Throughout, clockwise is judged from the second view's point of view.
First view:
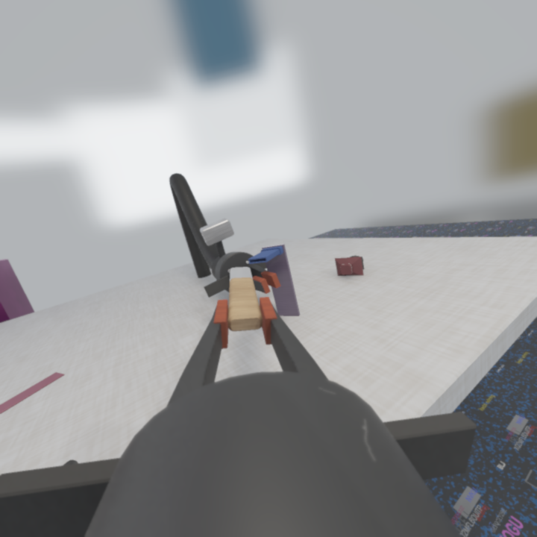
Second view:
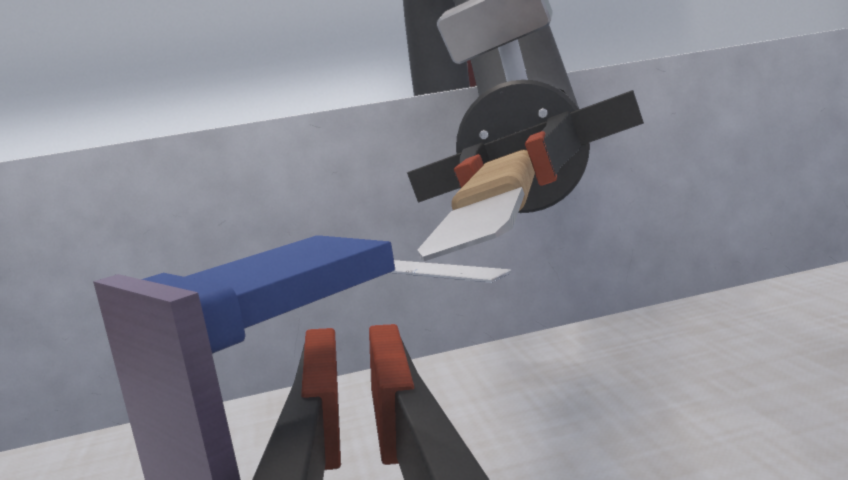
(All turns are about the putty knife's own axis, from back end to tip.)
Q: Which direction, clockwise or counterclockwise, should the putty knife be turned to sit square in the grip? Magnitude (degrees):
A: 0 degrees
